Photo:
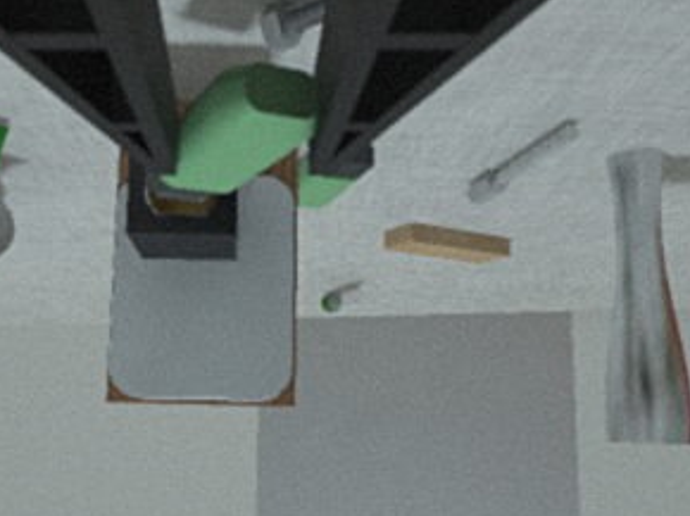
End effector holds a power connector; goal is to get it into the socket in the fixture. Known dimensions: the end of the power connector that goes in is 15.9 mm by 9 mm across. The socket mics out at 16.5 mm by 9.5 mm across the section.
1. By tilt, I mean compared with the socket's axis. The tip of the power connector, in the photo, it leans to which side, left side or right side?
left
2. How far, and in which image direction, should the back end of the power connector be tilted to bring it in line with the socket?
21° to the left
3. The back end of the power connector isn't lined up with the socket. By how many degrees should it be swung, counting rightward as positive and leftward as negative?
-21°
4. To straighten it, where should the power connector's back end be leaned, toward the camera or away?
It should be leaned away from the camera.
